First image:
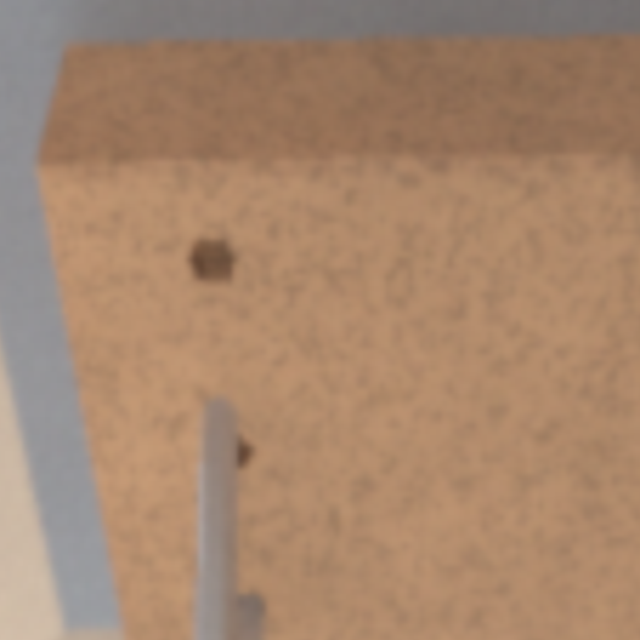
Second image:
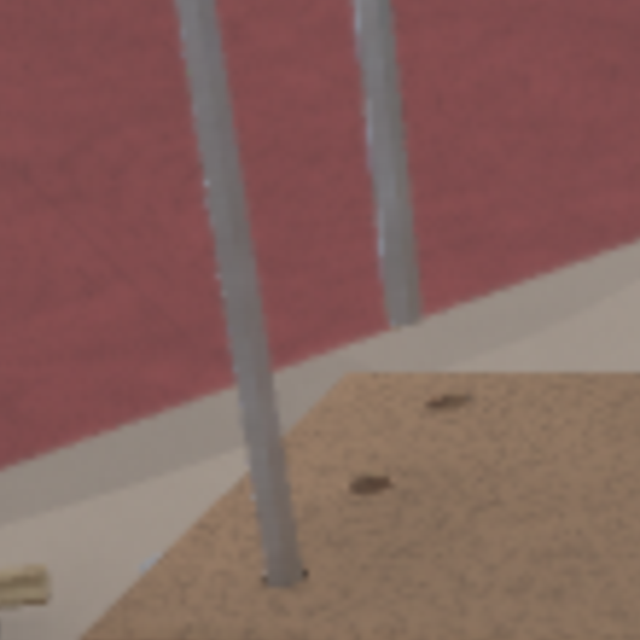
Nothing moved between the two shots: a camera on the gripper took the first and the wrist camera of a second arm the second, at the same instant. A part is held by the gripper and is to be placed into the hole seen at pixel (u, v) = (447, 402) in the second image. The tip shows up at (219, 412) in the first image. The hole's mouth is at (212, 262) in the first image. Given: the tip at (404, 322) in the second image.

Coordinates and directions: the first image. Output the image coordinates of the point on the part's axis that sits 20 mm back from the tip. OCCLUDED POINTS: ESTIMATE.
(218, 571)

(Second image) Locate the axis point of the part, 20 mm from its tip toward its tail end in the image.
(380, 88)

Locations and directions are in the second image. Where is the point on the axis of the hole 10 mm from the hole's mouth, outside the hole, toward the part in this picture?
(431, 290)

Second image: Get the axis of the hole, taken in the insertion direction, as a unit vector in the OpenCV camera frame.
[0.10, 0.96, 0.25]

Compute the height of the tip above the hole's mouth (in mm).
10 mm

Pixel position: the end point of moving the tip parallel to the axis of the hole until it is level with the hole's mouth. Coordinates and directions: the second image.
(421, 434)

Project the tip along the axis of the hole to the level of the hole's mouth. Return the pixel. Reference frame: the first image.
(225, 344)

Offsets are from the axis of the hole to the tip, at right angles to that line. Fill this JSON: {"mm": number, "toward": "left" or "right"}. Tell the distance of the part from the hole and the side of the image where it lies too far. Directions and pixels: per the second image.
{"mm": 3, "toward": "left"}

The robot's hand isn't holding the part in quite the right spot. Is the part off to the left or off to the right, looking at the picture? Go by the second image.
It's off to the left.

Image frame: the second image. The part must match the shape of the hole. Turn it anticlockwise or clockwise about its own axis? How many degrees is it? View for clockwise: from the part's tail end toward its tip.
Hard to tell from this view: somewhere between 28° clockwise and 7° anticlockwise. A closer look or another angle would help.

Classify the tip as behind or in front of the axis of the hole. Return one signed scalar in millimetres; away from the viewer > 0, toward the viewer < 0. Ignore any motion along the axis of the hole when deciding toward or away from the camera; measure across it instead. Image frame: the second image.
-6

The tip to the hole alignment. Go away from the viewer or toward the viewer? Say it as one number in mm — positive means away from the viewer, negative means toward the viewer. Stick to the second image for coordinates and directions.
6
